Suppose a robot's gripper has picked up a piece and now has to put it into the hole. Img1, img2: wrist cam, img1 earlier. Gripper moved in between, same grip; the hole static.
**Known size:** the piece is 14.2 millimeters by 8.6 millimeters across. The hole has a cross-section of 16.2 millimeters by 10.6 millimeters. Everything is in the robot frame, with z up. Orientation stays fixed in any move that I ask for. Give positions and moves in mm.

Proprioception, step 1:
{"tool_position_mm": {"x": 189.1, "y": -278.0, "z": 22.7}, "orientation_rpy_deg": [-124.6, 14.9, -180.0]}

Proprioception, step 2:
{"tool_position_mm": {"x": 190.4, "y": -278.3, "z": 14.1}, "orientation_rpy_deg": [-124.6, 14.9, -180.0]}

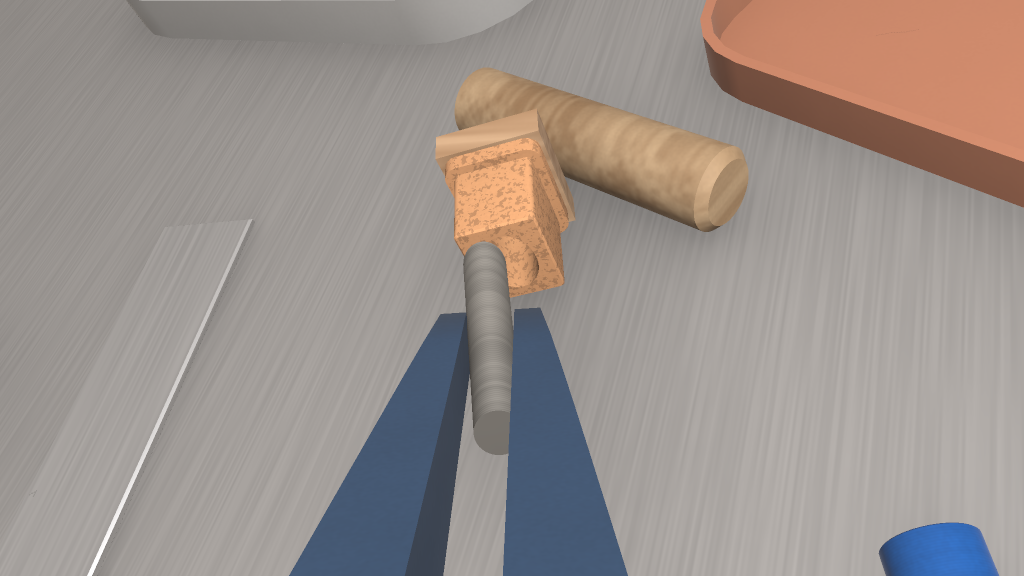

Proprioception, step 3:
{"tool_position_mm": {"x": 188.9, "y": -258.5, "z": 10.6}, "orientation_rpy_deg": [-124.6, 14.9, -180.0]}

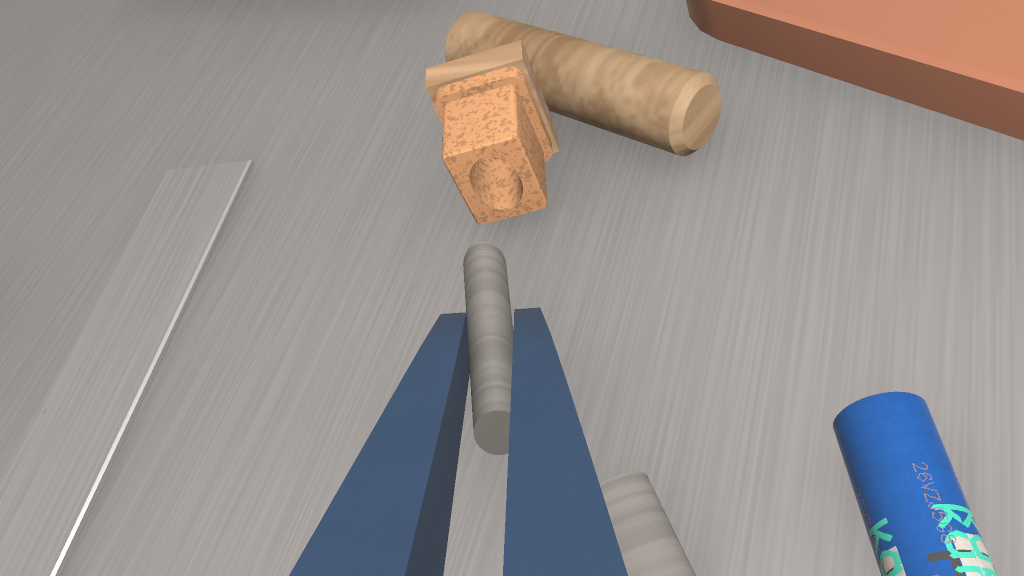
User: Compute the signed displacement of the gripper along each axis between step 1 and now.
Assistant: {"x": -0.2, "y": 19.5, "z": -12.1}
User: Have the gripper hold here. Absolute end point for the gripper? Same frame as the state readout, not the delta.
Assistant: {"x": 188.9, "y": -258.5, "z": 10.6}
